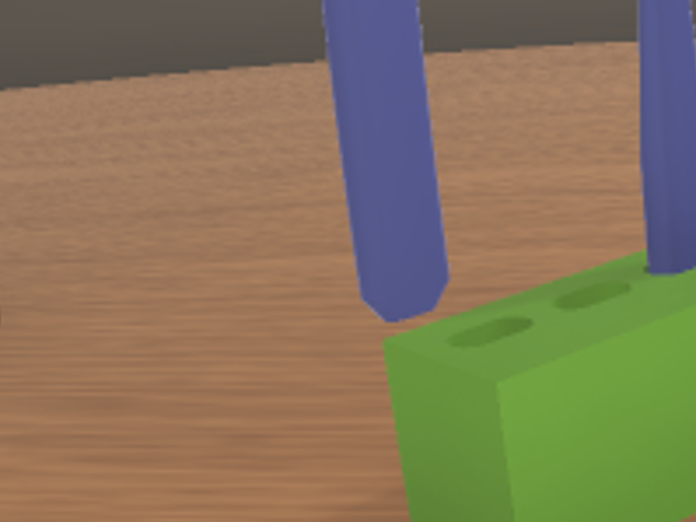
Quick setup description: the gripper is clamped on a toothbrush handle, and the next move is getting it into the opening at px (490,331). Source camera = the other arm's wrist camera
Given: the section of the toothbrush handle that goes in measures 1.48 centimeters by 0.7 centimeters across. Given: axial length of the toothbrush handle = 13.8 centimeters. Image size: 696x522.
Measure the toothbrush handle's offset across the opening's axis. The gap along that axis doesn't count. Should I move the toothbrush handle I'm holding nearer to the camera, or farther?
I should move it farther.
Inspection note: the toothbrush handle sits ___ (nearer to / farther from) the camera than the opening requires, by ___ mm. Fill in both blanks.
Nearer to, 21.2 mm
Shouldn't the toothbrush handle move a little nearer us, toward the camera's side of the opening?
No
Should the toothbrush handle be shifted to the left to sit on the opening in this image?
No
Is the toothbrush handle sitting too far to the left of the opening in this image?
Yes
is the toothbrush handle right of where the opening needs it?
no
